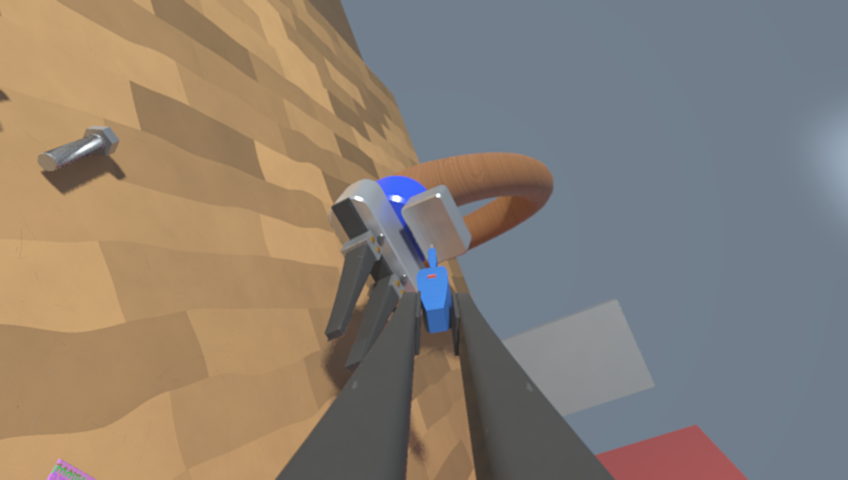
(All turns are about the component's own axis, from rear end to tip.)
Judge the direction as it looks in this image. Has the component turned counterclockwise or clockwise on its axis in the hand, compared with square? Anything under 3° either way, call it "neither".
Counterclockwise
